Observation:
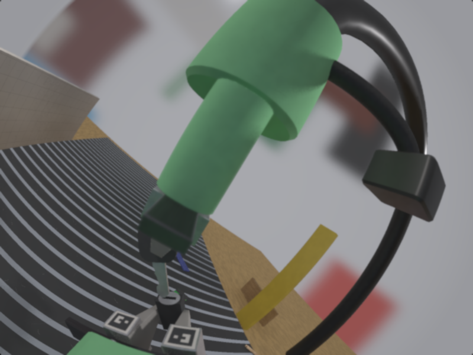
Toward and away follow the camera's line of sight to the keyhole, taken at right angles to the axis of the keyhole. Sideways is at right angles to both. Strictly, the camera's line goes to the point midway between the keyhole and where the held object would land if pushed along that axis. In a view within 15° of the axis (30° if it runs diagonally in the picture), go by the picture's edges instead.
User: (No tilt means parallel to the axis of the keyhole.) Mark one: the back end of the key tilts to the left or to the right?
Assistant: right

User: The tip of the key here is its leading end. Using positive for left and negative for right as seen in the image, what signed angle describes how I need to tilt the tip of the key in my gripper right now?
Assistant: -3°

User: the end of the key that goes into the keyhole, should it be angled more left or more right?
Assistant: right

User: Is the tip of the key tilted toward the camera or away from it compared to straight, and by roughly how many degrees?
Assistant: Toward the camera, 14°

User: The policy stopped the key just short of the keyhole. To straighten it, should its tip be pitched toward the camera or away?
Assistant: Its tip should be pitched away from the camera.

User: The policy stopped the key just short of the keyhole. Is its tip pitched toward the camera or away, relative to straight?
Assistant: Its tip is pitched toward the camera.

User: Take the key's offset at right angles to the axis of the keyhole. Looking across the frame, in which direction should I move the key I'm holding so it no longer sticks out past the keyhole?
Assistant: To the right.

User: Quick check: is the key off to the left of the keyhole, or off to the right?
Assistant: It's off to the left.

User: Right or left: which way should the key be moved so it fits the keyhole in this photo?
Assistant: right
